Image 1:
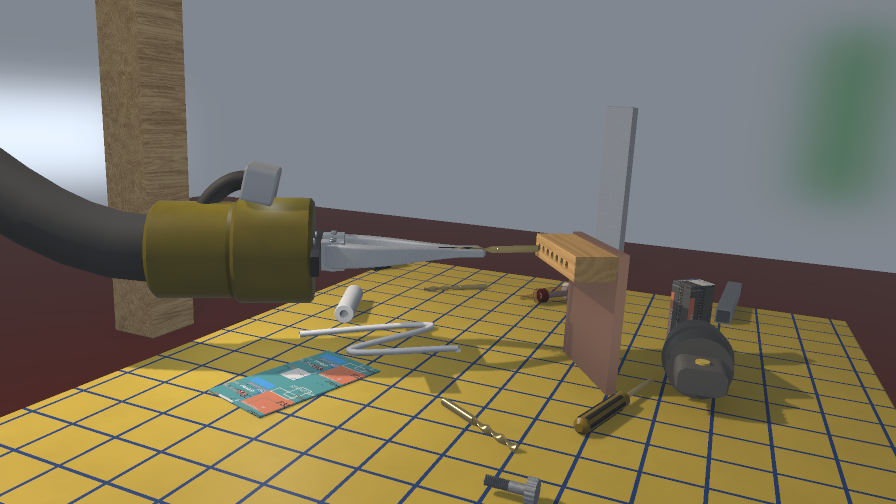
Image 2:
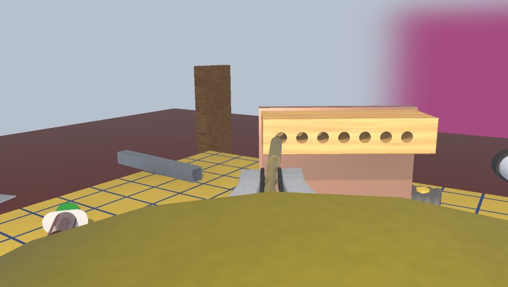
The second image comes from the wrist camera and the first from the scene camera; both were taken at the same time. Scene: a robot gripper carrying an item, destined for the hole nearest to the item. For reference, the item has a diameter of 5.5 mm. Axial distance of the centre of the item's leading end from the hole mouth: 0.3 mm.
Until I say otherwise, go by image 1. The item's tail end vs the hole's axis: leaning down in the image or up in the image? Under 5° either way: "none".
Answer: none
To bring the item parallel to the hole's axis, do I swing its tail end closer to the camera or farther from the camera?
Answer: closer
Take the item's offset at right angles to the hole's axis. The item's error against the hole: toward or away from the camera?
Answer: Away
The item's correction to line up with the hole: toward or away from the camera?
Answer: Toward
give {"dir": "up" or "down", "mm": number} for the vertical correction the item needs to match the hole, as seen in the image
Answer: {"dir": "up", "mm": 1.4}
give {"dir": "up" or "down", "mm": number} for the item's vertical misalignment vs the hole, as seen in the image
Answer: {"dir": "down", "mm": 1.4}
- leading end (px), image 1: (537, 248)
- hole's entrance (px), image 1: (539, 246)
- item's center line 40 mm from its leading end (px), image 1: (488, 249)
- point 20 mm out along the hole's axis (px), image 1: (515, 246)
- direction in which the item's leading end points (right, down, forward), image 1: [1.00, -0.02, 0.10]
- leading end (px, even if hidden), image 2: (276, 141)
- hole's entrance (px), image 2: (281, 137)
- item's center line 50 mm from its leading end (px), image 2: (272, 175)
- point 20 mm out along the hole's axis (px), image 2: (283, 146)
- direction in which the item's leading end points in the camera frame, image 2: [0.08, -0.26, 0.96]
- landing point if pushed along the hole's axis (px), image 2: (276, 141)
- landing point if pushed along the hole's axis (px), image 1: (538, 248)
